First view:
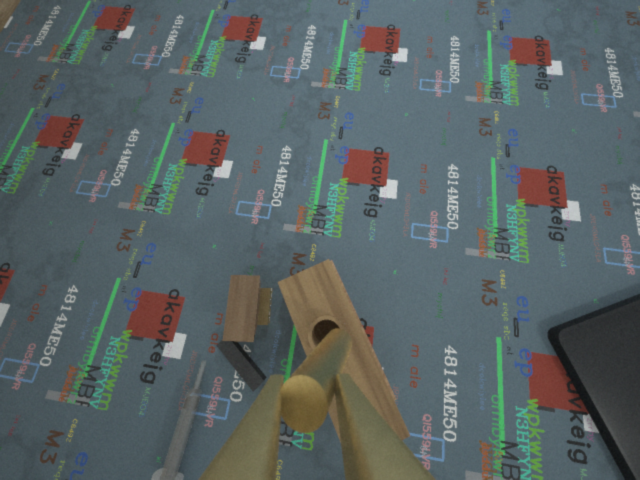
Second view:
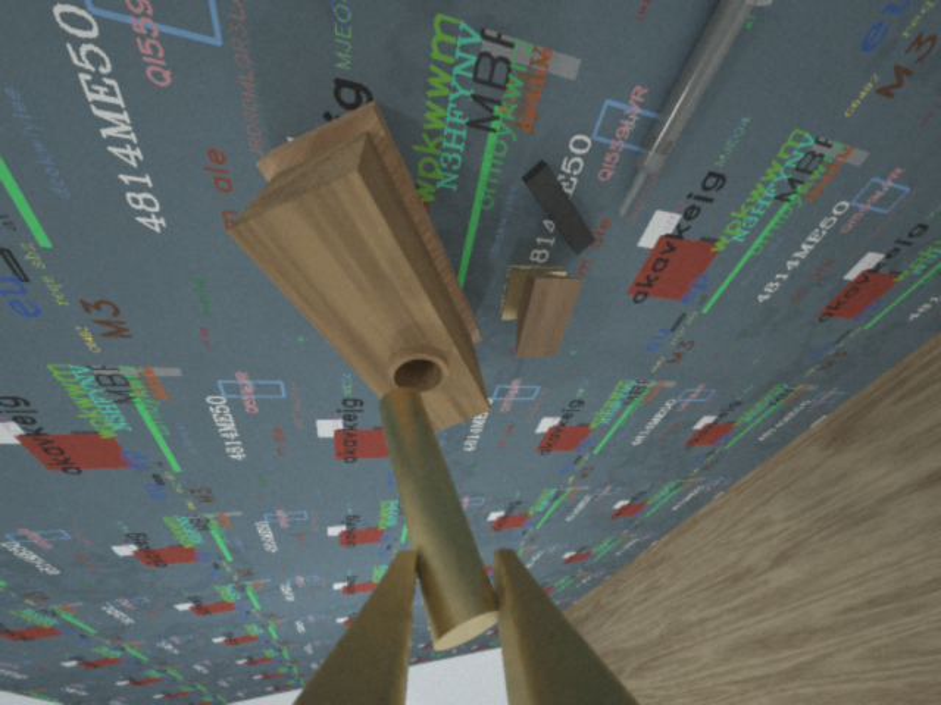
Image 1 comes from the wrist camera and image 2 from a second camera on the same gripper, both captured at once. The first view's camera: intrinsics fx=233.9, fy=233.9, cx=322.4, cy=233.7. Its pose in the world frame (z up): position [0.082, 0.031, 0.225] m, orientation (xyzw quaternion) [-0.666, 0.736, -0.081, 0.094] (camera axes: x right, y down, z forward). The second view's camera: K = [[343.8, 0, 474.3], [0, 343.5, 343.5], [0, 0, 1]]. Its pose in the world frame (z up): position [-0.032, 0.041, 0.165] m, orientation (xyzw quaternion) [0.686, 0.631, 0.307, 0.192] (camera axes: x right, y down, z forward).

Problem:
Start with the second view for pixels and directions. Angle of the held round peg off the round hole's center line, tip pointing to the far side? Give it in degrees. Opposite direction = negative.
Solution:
+4
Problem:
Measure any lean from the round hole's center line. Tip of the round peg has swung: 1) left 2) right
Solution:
1
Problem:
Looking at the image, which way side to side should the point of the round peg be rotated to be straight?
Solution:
Right
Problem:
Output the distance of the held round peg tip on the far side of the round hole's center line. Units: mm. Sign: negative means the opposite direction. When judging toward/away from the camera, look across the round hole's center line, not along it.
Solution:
-1.4
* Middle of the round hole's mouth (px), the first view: [326, 335]
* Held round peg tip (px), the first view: [338, 342]
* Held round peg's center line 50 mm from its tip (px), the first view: [314, 383]
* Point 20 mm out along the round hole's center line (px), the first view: [326, 342]
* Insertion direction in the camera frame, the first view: [0.03, 0.24, 0.97]
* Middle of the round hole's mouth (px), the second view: [418, 376]
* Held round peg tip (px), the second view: [400, 403]
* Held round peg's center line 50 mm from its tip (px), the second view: [448, 563]
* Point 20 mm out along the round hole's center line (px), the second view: [422, 422]
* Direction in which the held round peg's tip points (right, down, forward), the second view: [-0.37, -0.58, 0.73]
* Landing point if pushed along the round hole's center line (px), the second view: [399, 375]
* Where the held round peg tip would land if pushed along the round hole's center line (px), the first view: [337, 338]
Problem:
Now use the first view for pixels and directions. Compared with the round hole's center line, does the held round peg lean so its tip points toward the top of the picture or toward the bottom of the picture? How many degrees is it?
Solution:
Up, 4°
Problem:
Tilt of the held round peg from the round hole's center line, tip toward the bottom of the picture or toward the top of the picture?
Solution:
Up
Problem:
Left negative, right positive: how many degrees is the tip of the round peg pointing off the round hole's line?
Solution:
11°
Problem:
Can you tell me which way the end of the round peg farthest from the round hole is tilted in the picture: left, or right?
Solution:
Left
